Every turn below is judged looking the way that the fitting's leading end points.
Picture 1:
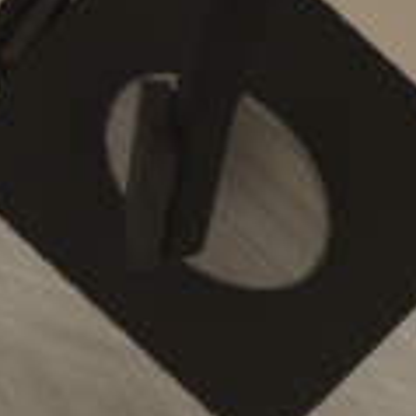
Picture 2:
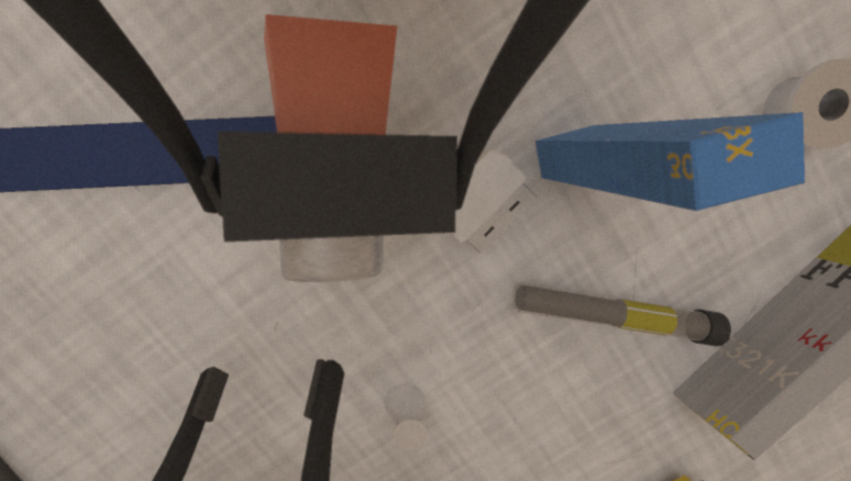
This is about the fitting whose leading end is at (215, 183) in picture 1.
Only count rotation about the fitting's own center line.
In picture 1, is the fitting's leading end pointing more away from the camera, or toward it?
toward

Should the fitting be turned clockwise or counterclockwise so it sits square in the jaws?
clockwise
